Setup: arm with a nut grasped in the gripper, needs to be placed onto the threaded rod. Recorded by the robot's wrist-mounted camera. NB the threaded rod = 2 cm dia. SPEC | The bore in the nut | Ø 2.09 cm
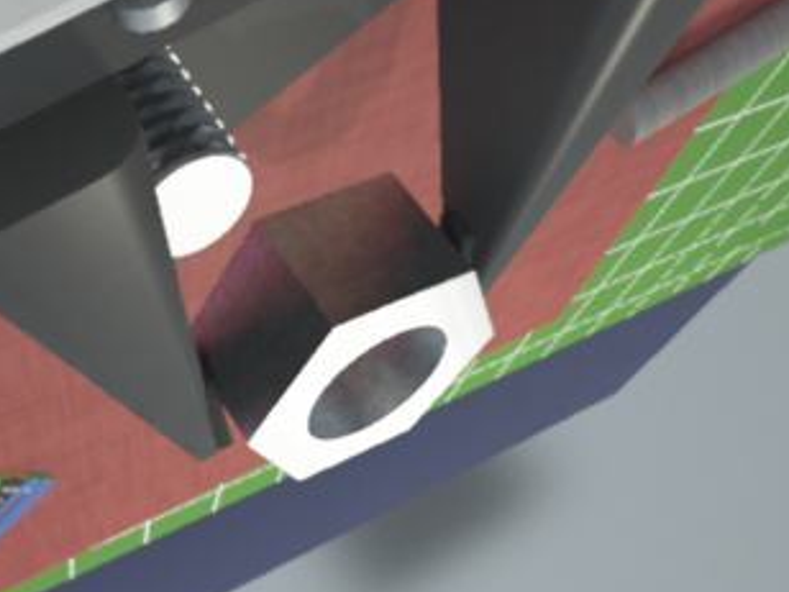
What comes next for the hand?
Swing the nut's back end 5 degrees farther from the camera, pivoting on its leading end. Move the nut 6.4 mm left and 3.6 mm farther from the camera. Then guide it straight on.
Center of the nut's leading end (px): (306, 289)
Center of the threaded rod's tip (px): (194, 209)
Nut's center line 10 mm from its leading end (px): (347, 345)
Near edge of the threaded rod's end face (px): (170, 176)
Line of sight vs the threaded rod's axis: 56 degrees
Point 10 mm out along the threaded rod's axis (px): (230, 263)
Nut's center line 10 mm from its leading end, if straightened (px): (347, 348)
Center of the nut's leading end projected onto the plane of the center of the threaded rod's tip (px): (223, 168)
